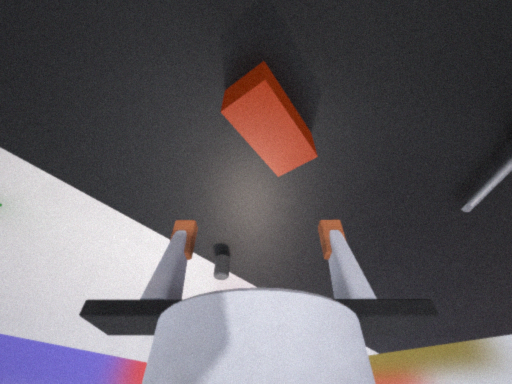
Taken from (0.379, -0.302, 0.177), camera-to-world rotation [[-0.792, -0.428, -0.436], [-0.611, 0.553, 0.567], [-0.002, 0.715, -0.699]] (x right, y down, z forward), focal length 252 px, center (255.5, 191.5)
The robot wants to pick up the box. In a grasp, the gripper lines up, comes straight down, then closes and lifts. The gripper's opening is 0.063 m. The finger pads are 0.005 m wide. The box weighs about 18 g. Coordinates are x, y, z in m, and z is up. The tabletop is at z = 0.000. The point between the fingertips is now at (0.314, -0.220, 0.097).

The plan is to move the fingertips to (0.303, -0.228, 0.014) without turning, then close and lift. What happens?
It's held firmly, and lifts cleanly.

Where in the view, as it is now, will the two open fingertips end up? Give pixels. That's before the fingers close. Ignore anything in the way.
(234, 134) and (318, 134)

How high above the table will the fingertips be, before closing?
0.014 m
